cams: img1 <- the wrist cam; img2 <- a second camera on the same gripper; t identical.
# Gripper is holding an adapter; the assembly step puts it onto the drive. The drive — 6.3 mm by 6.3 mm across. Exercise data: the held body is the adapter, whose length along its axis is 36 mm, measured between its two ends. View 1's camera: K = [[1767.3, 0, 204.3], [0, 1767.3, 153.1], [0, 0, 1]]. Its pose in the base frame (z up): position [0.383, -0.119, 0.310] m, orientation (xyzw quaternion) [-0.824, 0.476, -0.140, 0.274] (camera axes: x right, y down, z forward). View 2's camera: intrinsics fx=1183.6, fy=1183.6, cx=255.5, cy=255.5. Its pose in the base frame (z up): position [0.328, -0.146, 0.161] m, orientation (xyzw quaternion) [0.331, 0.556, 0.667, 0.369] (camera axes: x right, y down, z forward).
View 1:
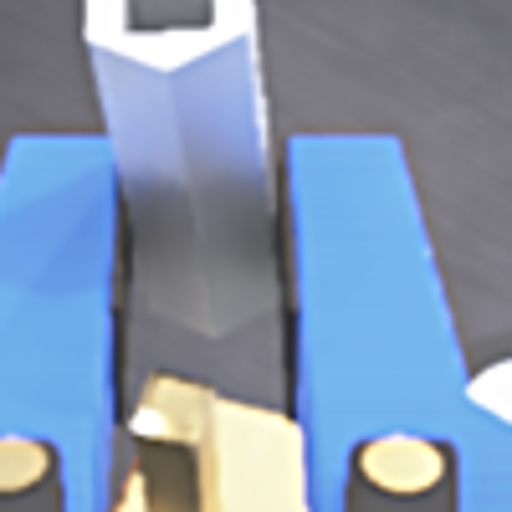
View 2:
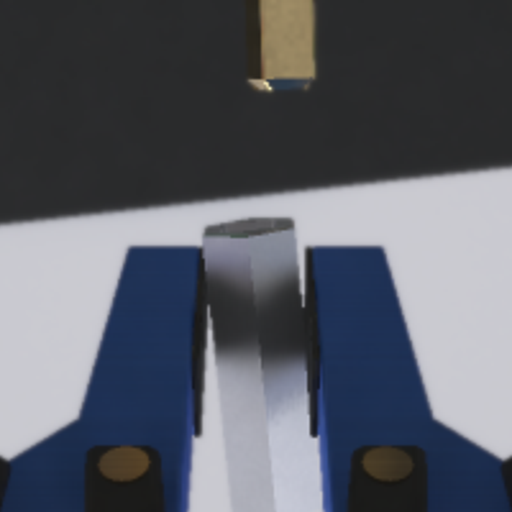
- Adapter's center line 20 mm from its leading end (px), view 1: (191, 134)
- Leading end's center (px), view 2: (248, 225)
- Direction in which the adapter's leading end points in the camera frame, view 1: [0.10, 0.60, 0.79]
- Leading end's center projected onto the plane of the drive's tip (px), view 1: (219, 369)
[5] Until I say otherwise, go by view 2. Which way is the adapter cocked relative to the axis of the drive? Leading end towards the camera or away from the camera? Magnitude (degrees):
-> 1.4 deg towards
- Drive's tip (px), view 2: (280, 88)
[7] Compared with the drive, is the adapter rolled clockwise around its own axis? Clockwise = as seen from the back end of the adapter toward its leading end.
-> No
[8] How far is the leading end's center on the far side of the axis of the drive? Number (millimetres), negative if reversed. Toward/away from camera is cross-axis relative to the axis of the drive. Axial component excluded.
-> +3.1
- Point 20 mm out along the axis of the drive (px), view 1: (162, 286)
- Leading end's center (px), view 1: (215, 276)
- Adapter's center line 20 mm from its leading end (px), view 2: (264, 384)
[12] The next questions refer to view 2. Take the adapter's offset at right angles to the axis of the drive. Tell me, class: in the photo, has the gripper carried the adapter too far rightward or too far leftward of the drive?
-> It has carried it too far leftward.
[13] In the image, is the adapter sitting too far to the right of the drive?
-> No
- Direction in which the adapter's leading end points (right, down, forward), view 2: [-0.10, -0.98, -0.19]
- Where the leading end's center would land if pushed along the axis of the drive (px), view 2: (244, 89)
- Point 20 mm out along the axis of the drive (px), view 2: (285, 258)
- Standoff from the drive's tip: 16.4 mm
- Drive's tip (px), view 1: (173, 400)
